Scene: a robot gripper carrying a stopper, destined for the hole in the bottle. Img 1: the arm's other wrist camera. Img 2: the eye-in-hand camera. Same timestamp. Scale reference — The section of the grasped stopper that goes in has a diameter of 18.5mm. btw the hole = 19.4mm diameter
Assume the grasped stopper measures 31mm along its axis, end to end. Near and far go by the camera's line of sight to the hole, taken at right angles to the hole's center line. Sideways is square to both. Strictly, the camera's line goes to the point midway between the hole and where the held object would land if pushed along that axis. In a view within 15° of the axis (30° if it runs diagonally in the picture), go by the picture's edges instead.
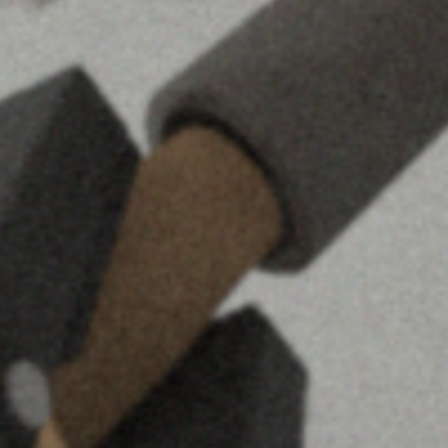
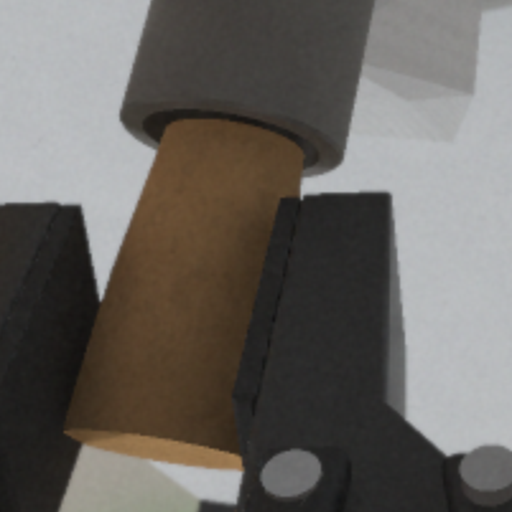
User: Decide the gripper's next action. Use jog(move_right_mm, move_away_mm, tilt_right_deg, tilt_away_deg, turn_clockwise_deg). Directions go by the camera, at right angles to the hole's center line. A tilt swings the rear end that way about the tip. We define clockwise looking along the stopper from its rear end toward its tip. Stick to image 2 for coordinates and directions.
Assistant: jog(-0.4, 0.2, 0, 0, 0)
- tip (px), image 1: [226, 188]
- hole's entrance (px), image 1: [225, 183]
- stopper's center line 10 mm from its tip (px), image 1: [158, 248]
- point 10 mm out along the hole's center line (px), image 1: [157, 244]
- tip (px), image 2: [235, 143]
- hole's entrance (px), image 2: [231, 142]
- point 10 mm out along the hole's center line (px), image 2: [209, 233]
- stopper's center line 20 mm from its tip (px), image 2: [190, 331]
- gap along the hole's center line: 0.2 mm
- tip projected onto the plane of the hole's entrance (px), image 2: [235, 142]
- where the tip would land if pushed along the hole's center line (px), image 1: [227, 187]
